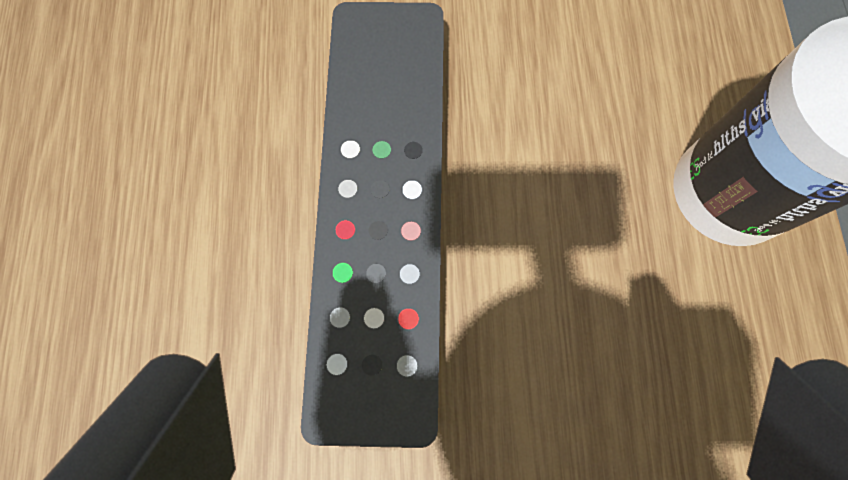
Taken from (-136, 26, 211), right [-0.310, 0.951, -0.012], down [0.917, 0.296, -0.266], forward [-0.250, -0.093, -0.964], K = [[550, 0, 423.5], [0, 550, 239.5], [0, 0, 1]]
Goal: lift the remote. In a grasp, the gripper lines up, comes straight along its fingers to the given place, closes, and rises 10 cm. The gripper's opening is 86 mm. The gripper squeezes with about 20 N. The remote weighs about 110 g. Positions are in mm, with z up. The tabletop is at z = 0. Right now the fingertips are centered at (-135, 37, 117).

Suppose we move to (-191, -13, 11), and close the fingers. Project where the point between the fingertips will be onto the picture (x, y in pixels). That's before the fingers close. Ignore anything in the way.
(377, 215)

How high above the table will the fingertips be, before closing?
11 mm

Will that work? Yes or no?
Yes
